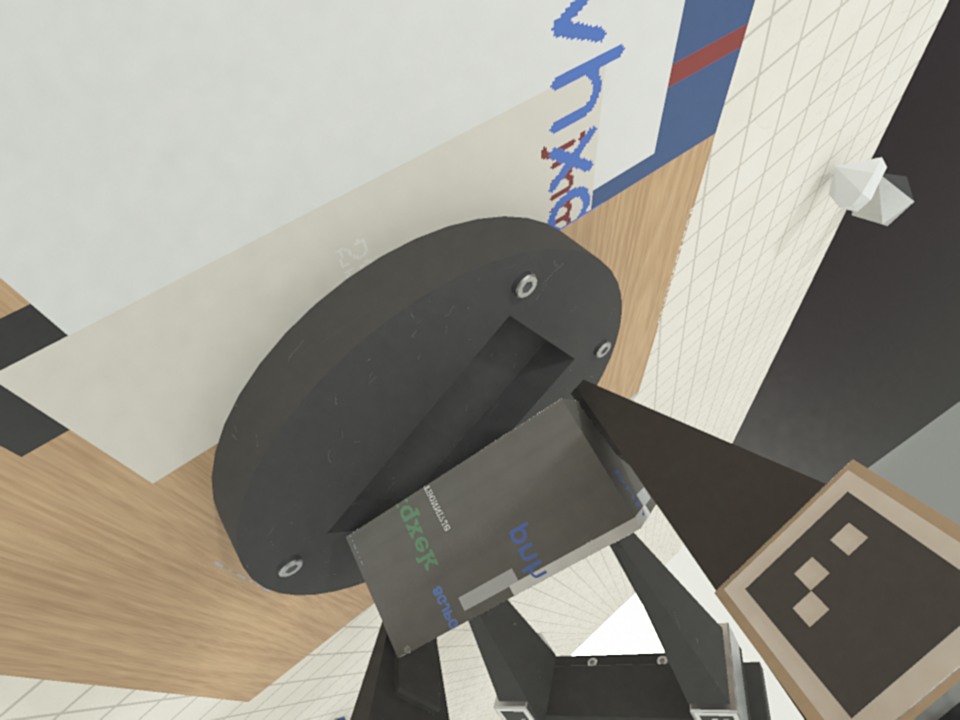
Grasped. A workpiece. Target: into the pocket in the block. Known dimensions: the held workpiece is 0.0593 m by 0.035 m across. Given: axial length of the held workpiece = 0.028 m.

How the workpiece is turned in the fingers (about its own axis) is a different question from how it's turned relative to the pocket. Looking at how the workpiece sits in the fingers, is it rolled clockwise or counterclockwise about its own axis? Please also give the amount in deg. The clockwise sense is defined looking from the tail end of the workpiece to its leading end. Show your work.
Across its leading end, its midline runs from (388, 523) to (581, 401)
Square in the fingers, that would run from (386, 524) to (581, 401)
So it's rolled about 1° counterclockwise
Answer: 1° counterclockwise

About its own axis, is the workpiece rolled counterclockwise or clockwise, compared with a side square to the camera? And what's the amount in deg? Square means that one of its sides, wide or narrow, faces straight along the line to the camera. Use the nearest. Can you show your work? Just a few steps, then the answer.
Across its leading end, its midline runs from (388, 523) to (581, 401)
Square to the camera, that would run from (368, 527) to (583, 407)
So it's rolled about 23° counterclockwise
Answer: 23° counterclockwise

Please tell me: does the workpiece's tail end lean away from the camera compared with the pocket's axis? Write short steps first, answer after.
If it were straight, the workpiece would be seen about 68° from end-on
It's seen about 82° from end-on
Its tail end leans 82 - 68 = 14° away from the camera, so its leading end points toward the camera
Answer: Yes

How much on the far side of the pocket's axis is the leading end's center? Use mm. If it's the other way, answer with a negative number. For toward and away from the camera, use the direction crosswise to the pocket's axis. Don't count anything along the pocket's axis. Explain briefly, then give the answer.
Leading end at (478, 466), pocket at (462, 438)
Gap along the axis ≈ 10.9 mm
Pushed straight in, it lands at (452, 435)
Its miss has a component of 8.3 px toward the camera
Scale that way ≈ 1.69 px/mm
Offset = 8.3 / 1.69 = 4.9 mm
Answer: -4.9

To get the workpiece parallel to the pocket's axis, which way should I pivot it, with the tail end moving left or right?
Right

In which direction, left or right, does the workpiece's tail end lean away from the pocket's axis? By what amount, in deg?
12° left
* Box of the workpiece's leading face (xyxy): [345, 398, 596, 537]
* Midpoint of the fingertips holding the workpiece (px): (499, 501)
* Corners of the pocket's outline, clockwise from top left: (509, 315), (575, 358), (428, 524), (326, 533)
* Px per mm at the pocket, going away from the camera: 1.6
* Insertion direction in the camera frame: [-0.60, -0.62, 0.50]
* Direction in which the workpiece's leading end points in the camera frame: [-0.48, -0.83, 0.30]
